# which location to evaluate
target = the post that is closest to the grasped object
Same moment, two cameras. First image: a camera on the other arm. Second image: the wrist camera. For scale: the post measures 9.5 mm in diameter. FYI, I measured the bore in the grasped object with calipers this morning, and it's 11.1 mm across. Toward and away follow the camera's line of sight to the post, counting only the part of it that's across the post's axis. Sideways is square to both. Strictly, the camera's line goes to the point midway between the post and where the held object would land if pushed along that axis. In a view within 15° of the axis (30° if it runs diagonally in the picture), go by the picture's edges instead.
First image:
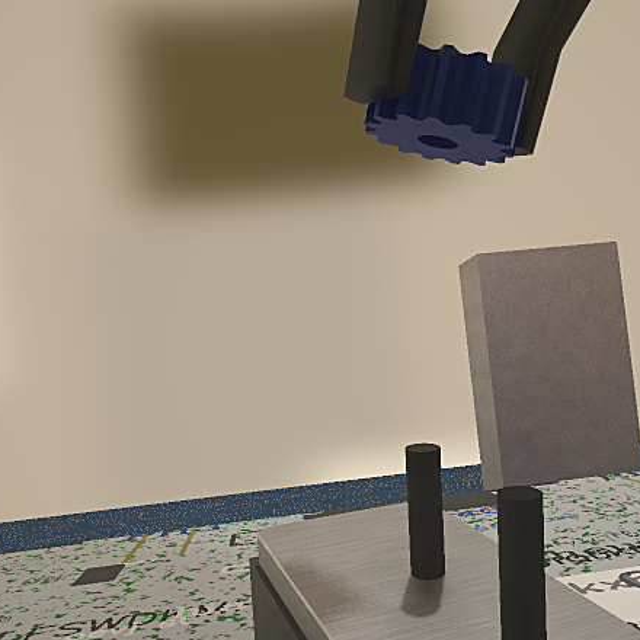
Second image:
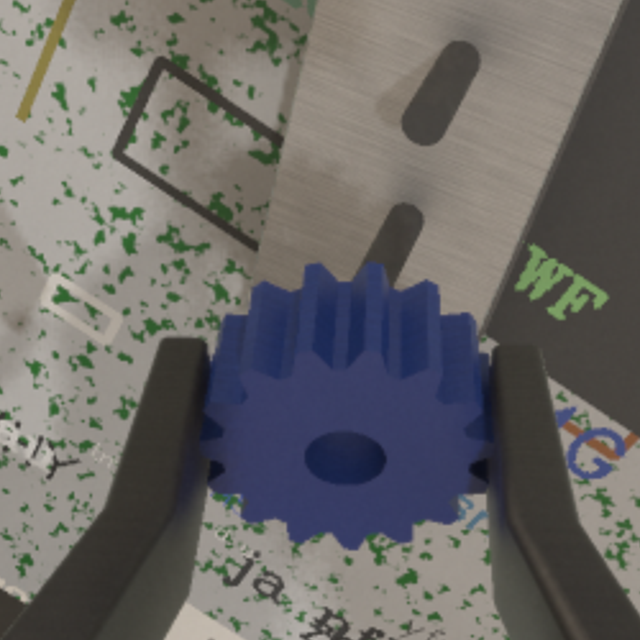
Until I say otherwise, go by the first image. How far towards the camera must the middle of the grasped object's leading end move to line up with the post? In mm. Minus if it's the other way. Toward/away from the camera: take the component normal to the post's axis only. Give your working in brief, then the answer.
The first image: leading end at [437, 142], post at [422, 447]
The second image: leading end at [350, 369], post at [423, 124]
Let g be the gap along the axis, d the offset away from the first image's camera, and s the offset to the right in the first image
s ≈ 7.4 mm
In the first image it looks 79.9 mm out along the axis: 0.97 g + 0.25 d = 79.9
In the second image it looks 35.4 mm out along the axis: 0.46 g - 0.85 d + 0.26 s = 35.4
Solving: g = 81.2 mm, d = 4.6 mm
So: +4.6
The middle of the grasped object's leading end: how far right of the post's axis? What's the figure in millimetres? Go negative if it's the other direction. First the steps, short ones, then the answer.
Leading end at [437, 142], post at [422, 447]
Gap along the axis ≈ 81.3 mm
Pushed straight on, it lands at [449, 442]
Its miss has a component of 27.0 px right
Scale that way ≈ 3.68 px/mm
Offset = 27.0 / 3.68 = 7.3 mm
So: +7.3
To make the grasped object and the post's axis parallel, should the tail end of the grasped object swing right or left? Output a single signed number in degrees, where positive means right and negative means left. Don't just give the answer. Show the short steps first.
Leading end at [437, 142]
10 mm back along its center line: [446, 104]
If it were straight, that would be at [436, 103]
The difference has a component of 10.0 px right
At about 3.84 px/mm, that's 10.0 / 3.84 = 2.6 mm
Its tail end leans asin(2.6 / 10) = 15° that way, so its leading end points left
So: -15
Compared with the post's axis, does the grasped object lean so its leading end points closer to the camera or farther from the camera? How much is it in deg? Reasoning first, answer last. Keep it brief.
If it were straight, the grasped object would be seen about 100° from end-on
It's seen about 105° from end-on
Its tail end leans 105 - 100 = 5° farther from the camera, so its leading end points closer to the camera
So: closer, 5 degrees
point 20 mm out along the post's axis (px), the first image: [419, 374]
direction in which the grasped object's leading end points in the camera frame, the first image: [-0.22, 0.98, 0.05]
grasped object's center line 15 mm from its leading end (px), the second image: [345, 446]
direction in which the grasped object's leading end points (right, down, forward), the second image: [0.04, -0.69, 0.72]
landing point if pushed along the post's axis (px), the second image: [465, 135]
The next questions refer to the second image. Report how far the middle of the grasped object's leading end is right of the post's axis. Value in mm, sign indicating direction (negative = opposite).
+8.6
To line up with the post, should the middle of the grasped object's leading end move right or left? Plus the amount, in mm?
left, 8.6 mm
